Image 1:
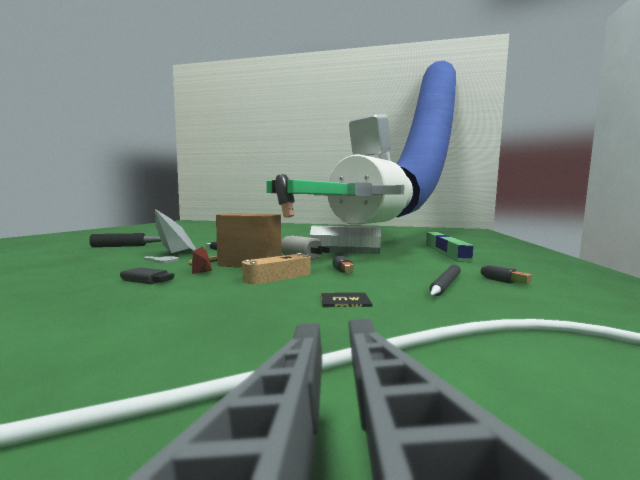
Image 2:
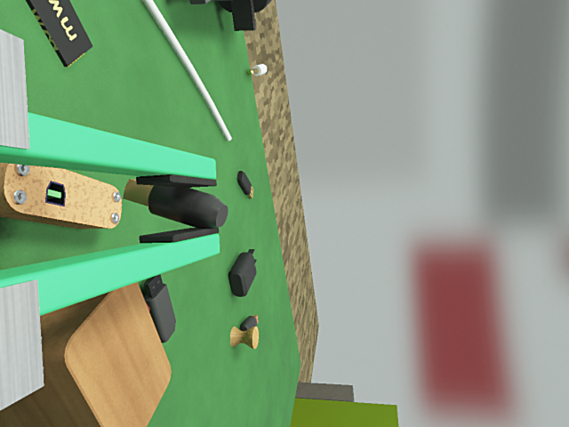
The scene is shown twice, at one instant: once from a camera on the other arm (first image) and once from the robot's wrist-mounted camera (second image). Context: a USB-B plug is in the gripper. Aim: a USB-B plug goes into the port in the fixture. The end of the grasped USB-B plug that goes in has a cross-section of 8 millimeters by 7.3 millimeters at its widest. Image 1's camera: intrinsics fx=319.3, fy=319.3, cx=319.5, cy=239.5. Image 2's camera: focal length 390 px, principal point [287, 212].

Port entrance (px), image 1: [286, 257]
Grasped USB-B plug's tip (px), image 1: [289, 216]
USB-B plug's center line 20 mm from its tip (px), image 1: [285, 194]
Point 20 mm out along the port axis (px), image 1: [286, 235]
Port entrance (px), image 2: [56, 193]
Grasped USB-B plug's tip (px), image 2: [131, 188]
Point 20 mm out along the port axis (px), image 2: [100, 191]
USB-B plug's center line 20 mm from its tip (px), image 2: [179, 203]
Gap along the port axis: 36 mm
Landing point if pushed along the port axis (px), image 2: [48, 193]
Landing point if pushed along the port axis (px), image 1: [289, 257]
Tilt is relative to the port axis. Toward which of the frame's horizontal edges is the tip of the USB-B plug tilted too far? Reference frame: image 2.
Toward the top edge
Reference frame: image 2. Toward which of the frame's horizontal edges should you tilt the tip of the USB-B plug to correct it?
Toward the bottom edge
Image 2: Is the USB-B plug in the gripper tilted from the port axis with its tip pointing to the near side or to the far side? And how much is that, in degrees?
3° to the far side
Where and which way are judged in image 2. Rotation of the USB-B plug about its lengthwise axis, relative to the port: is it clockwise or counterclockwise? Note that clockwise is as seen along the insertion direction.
Counterclockwise
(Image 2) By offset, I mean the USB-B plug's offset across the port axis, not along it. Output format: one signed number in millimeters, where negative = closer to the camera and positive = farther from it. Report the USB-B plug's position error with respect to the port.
-4
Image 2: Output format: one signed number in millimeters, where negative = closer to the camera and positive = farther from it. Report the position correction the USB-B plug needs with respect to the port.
4
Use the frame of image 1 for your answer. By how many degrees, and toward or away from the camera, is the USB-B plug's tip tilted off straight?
14 degrees, toward the camera.
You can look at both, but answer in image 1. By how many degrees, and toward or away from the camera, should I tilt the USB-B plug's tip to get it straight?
14 degrees, away from the camera.
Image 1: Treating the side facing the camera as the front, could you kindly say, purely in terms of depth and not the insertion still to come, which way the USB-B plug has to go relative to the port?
Toward the front
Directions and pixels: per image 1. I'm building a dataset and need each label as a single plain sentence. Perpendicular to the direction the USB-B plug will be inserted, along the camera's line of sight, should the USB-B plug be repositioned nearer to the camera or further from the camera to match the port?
It should be repositioned nearer to the camera.
